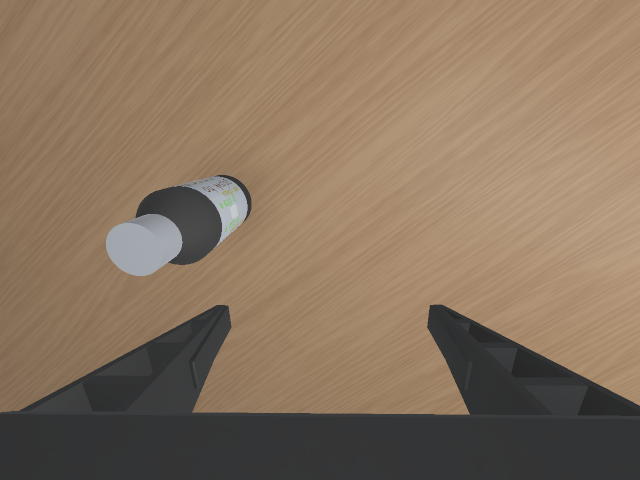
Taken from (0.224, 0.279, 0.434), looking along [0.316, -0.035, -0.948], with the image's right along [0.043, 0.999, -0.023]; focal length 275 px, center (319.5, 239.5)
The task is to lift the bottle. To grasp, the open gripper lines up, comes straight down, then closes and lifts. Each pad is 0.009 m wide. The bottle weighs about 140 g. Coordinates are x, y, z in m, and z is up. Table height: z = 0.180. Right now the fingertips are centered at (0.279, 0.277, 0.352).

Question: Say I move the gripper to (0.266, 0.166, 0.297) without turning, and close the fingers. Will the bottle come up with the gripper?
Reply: Yes

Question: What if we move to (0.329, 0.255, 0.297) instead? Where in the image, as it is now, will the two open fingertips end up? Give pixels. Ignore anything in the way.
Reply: (235, 335) and (349, 335)

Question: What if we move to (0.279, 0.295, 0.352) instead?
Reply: (280, 315) and (480, 314)
